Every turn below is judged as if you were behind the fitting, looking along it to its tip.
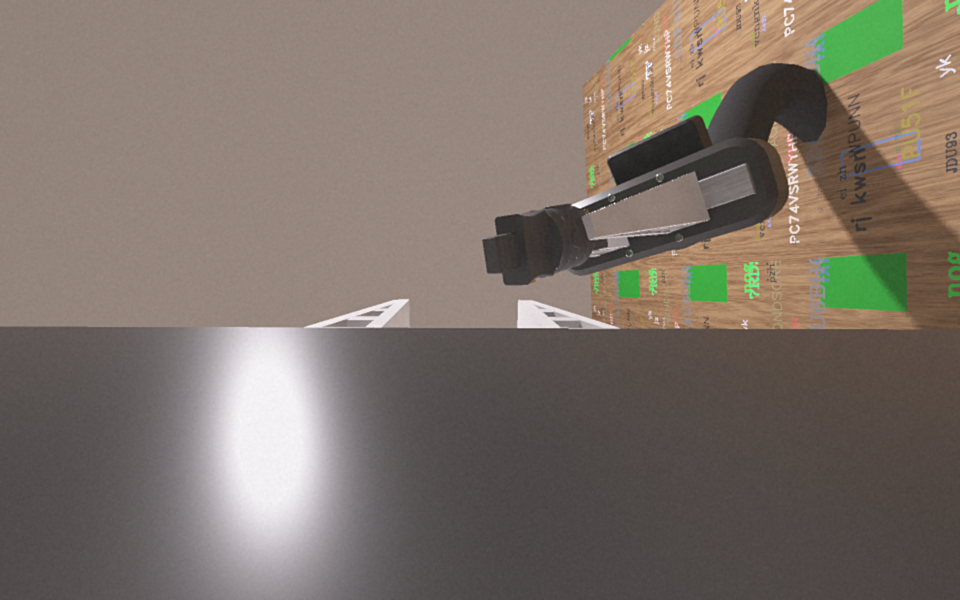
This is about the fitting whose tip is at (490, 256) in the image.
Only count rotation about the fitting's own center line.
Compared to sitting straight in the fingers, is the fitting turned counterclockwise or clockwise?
Counterclockwise
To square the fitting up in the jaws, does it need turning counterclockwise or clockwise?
Clockwise
